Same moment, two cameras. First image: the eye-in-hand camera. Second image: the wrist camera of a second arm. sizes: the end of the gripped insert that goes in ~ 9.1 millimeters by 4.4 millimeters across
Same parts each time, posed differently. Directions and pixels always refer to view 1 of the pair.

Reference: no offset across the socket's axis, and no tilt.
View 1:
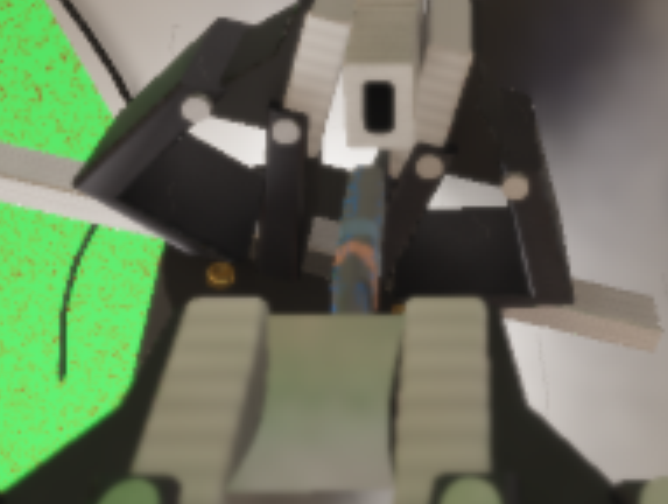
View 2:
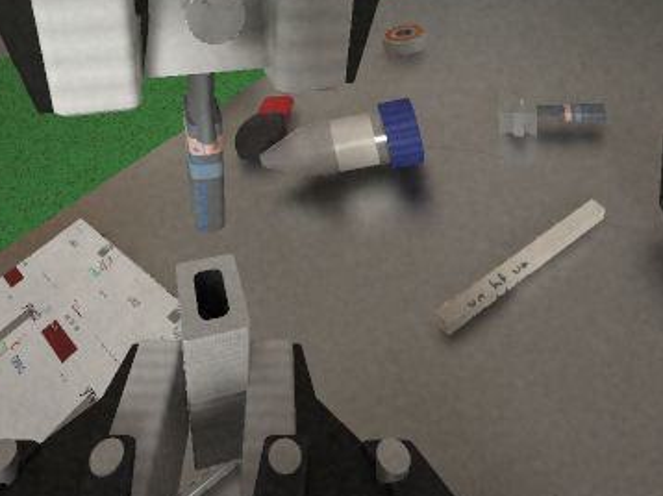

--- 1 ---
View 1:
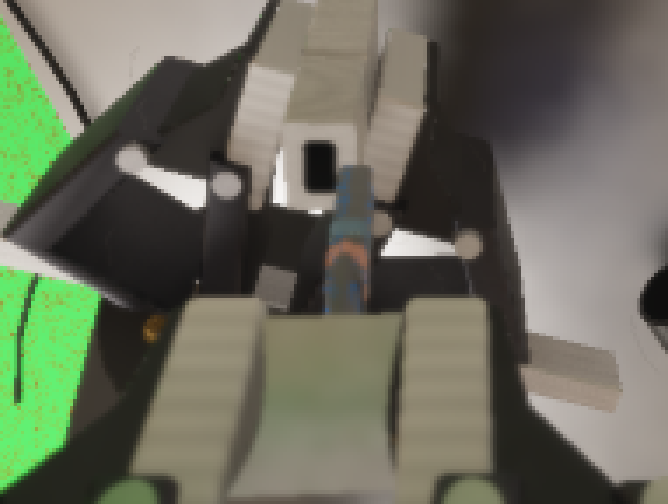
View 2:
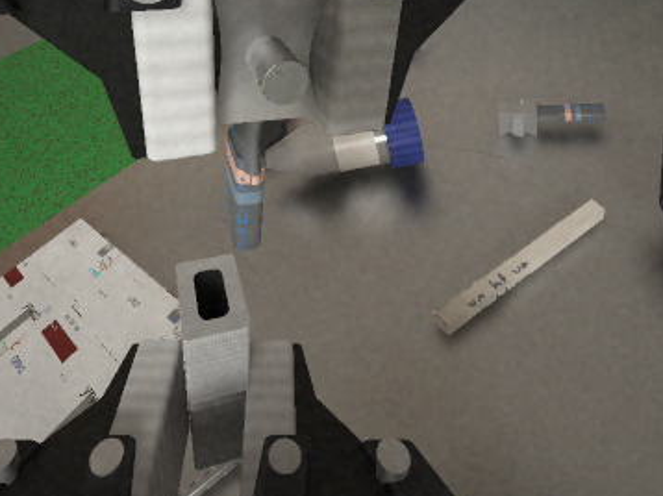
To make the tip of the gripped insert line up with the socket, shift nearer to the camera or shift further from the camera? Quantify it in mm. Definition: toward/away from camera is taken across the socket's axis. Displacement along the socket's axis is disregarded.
further, 4.8 mm
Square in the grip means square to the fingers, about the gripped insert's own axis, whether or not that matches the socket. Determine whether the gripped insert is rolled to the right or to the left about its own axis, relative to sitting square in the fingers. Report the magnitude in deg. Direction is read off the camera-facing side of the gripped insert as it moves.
0°
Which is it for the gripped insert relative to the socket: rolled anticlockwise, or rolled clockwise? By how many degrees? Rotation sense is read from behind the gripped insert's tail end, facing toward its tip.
anticlockwise, 1°
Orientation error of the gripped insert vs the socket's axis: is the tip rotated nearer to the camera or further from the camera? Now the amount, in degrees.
0°

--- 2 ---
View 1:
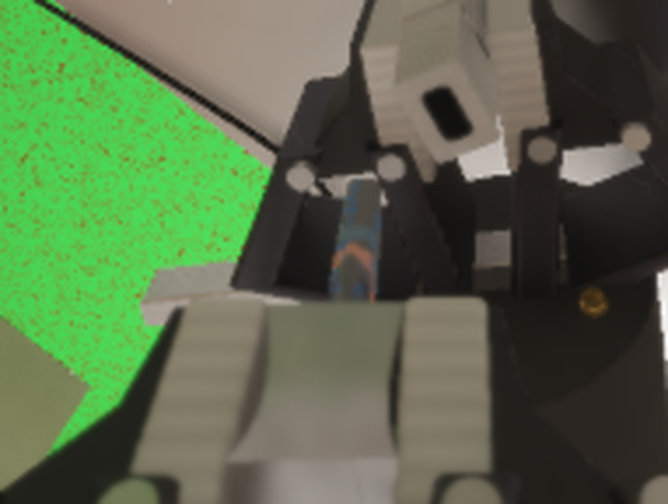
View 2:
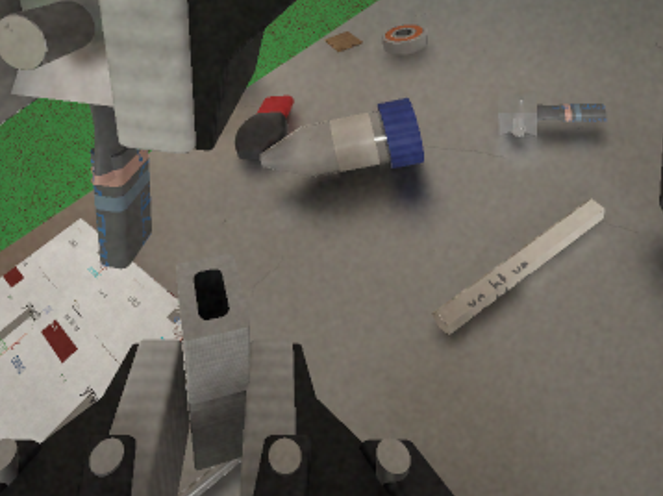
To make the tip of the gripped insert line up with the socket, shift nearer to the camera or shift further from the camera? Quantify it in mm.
nearer, 5.5 mm
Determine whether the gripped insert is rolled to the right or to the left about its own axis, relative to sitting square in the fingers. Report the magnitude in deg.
0°
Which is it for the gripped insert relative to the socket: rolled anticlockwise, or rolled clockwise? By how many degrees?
clockwise, 25°
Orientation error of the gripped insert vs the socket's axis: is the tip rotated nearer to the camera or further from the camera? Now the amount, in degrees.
further, 6°
